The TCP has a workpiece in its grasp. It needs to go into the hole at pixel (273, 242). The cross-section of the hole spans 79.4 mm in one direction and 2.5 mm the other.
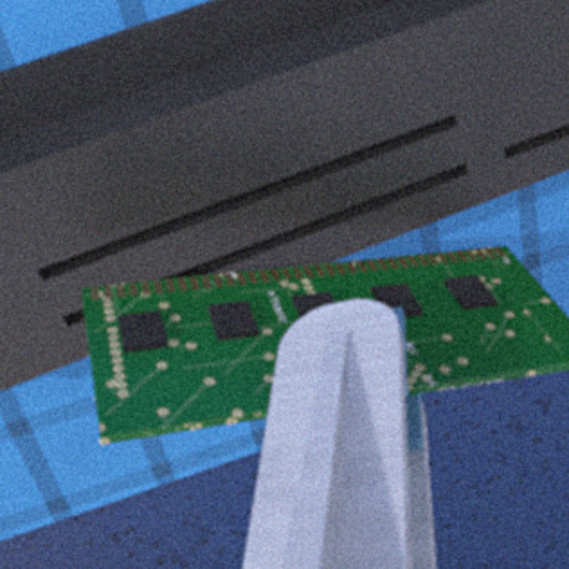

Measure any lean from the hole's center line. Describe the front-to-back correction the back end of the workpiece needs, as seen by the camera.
Leaning toward the camera

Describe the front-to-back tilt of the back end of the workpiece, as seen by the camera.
Leaning away from the camera

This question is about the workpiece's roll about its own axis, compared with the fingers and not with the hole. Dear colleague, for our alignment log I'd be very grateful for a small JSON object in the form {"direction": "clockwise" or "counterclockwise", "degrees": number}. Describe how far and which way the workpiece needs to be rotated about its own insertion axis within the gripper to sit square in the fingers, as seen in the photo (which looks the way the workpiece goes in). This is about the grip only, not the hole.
{"direction": "counterclockwise", "degrees": 20}

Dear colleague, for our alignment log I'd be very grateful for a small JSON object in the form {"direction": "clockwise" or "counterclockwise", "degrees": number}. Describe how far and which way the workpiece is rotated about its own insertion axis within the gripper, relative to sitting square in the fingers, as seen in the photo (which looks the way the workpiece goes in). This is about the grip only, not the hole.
{"direction": "clockwise", "degrees": 20}

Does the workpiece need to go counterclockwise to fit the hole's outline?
Yes

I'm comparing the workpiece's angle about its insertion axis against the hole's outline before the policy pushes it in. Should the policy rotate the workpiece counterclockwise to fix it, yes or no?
Yes.

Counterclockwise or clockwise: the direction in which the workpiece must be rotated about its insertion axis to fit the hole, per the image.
counterclockwise

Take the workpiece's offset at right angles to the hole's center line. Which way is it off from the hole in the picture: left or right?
Right

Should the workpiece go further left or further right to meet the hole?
left

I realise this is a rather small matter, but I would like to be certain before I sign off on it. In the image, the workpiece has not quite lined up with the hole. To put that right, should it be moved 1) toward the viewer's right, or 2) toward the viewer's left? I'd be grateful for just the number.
2

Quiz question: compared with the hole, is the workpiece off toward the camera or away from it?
Away from it

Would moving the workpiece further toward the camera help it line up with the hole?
Yes
